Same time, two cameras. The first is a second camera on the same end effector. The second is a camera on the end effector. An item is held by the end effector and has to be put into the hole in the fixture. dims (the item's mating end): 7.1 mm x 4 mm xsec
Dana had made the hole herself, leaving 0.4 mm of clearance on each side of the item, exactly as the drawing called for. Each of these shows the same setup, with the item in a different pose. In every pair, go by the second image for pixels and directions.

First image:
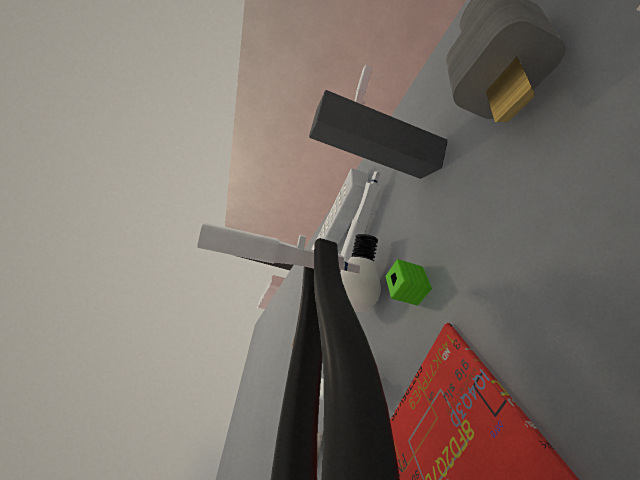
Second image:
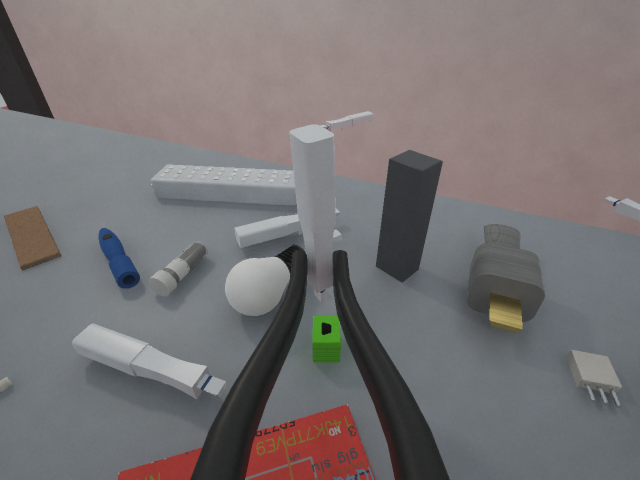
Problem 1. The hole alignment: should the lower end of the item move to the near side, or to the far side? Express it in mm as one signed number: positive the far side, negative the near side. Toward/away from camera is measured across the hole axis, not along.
-3
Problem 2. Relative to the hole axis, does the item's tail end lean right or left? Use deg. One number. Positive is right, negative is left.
-2
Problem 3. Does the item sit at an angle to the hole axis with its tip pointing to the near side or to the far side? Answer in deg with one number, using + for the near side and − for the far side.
-2
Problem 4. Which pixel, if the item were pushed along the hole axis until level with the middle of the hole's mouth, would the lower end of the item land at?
(321, 324)

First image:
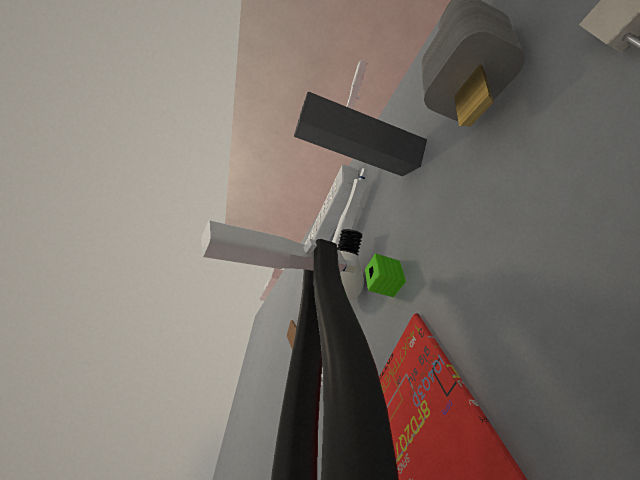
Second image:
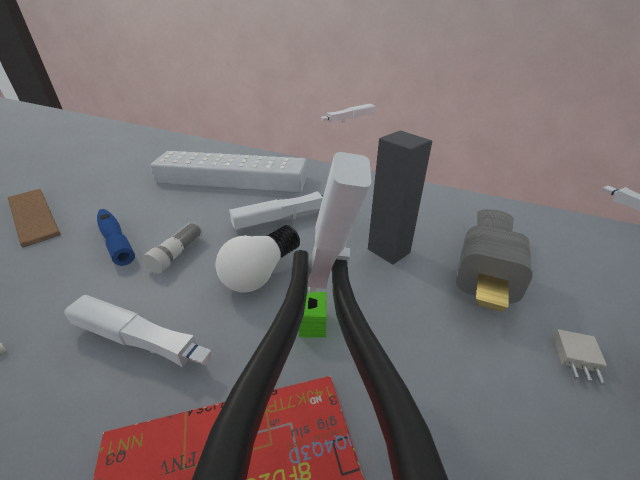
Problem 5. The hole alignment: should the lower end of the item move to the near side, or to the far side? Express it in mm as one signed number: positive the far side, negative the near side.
0
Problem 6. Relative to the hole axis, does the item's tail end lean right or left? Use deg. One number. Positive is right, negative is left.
+9
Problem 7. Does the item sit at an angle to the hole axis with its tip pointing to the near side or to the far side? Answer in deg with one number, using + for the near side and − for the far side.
-19
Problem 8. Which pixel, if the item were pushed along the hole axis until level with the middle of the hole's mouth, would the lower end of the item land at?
(312, 303)
